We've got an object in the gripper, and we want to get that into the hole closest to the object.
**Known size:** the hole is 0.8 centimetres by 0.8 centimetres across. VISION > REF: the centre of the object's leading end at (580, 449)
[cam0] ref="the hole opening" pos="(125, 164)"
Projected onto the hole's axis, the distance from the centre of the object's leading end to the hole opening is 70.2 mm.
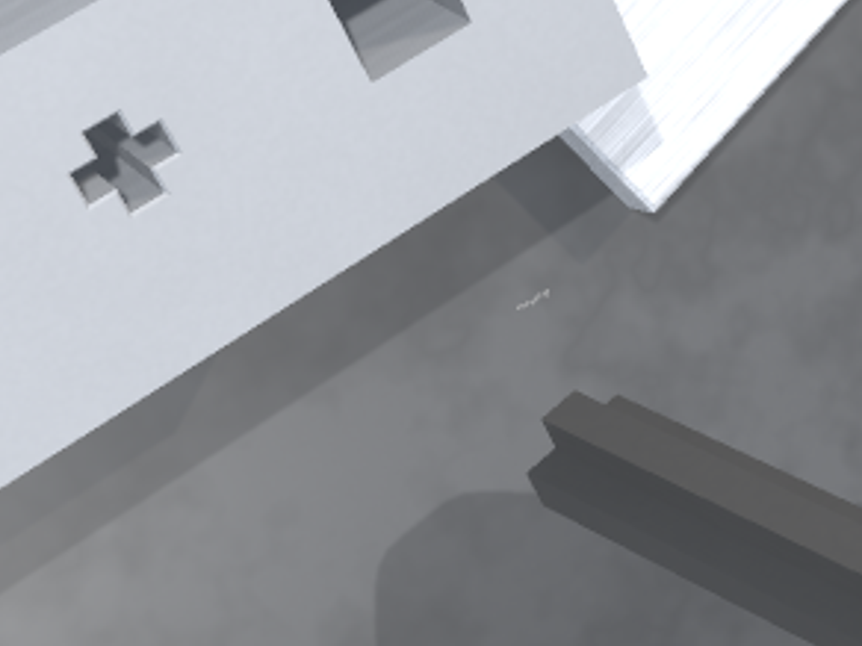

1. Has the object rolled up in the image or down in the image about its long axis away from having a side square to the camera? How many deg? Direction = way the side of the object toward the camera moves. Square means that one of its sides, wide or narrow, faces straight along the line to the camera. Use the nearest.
28.7° up
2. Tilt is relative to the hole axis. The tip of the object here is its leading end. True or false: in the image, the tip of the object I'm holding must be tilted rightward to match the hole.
True
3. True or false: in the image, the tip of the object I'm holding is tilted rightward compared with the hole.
False
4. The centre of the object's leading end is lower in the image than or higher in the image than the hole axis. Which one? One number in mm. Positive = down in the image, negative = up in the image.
-1.4
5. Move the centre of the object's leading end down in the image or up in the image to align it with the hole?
Down
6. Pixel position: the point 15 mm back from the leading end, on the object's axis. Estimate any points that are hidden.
(740, 527)
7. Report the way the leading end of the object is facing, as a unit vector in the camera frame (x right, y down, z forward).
[-0.75, -0.27, 0.60]
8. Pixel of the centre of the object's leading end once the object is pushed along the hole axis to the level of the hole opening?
(161, 138)
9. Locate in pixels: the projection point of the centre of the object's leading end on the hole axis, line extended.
(536, 484)
